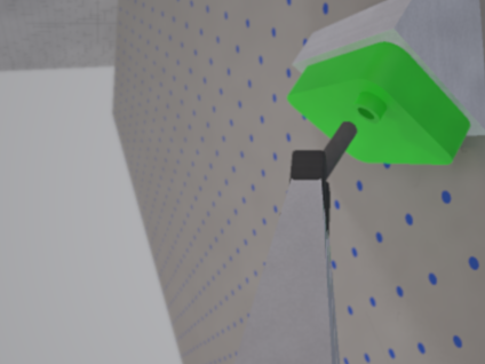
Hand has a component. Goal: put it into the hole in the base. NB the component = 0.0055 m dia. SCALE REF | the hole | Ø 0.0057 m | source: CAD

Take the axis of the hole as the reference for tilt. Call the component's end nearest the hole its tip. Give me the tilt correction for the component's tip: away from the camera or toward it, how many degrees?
Toward the camera, 14°
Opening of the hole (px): (366, 113)
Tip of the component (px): (350, 125)
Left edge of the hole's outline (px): (357, 108)
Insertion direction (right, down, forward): [0.48, -0.84, 0.25]
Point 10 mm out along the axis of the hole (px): (349, 140)
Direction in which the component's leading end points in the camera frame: [0.44, -0.76, 0.47]
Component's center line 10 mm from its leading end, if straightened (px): (334, 153)
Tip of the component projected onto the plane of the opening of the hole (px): (359, 111)
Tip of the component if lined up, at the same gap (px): (356, 128)
